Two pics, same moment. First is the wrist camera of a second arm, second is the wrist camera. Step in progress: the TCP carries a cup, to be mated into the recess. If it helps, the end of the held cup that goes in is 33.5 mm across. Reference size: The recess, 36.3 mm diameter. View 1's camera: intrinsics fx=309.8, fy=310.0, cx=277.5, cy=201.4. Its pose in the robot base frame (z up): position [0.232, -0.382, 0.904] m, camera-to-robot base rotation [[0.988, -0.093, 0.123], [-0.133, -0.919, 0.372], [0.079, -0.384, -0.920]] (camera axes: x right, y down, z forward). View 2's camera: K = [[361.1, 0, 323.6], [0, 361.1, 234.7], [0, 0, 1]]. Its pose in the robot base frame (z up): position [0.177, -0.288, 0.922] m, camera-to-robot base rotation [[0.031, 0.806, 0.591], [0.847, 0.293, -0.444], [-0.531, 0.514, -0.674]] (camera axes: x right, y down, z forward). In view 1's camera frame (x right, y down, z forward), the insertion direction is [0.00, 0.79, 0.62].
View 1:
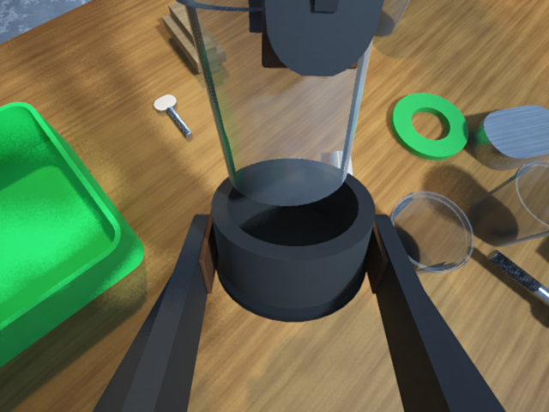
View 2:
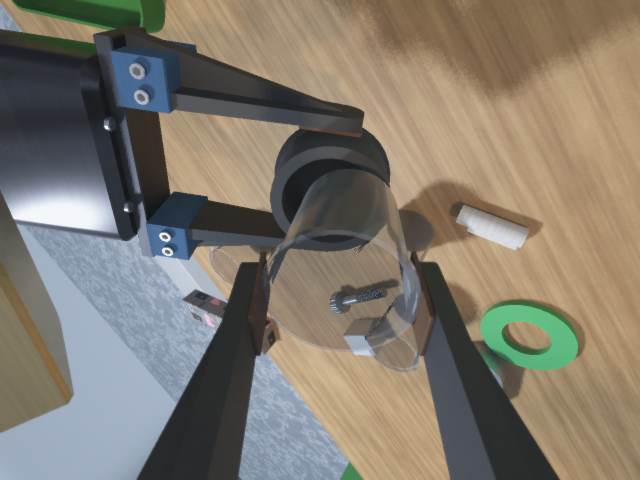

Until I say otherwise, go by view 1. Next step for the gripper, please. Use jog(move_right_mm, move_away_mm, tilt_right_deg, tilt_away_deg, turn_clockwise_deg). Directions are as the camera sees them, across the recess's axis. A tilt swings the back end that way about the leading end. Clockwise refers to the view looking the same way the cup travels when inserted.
jog(1.8, -6.7, 3, 5, 0)
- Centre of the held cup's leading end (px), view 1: [287, 165]
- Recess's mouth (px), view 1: [292, 199]
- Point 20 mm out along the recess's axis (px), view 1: [295, 132]
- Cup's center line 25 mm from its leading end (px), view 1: [284, 76]
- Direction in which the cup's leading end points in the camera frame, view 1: [0.05, 0.73, 0.68]
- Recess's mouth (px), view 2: [330, 204]
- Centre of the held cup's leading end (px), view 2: [349, 213]
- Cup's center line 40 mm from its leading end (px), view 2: [340, 287]
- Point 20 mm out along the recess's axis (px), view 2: [328, 236]
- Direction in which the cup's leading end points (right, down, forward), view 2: [0.12, -0.54, 0.83]
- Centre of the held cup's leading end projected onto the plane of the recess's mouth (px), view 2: [349, 203]
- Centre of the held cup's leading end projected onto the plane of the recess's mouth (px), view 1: [286, 185]
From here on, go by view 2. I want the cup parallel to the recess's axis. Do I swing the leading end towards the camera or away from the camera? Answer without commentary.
Towards
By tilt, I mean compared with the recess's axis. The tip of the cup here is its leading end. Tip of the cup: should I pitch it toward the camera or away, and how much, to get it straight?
Toward, 4°
